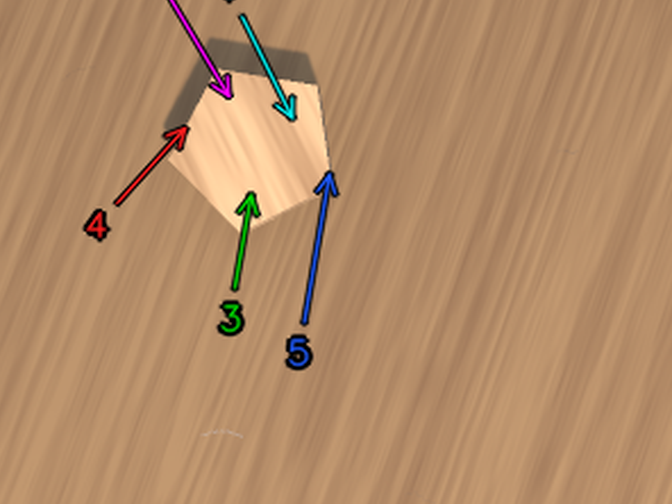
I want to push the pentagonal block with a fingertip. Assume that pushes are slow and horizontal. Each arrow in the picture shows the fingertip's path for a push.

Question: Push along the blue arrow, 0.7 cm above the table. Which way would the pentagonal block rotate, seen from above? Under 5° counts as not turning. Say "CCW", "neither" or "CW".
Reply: CCW
